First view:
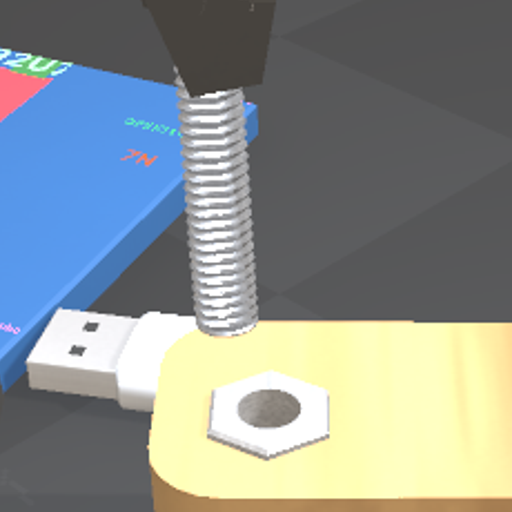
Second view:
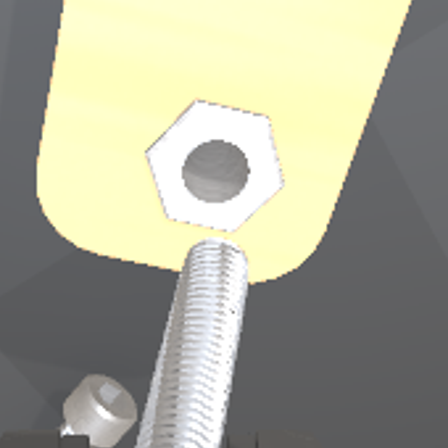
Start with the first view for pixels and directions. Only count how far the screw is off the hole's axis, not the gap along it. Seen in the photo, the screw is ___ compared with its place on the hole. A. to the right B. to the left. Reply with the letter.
B
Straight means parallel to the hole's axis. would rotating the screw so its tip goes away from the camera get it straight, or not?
yes
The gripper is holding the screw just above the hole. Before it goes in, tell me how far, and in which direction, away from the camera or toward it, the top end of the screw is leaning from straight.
8 degrees, away from the camera
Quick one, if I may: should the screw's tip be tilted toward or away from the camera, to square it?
Away
